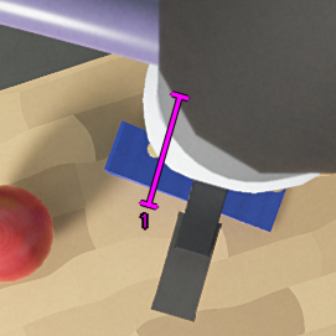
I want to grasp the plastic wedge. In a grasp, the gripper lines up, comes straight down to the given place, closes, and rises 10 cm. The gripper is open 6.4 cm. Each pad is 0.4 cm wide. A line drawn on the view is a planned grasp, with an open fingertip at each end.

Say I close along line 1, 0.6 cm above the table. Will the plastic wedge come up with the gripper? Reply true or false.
true
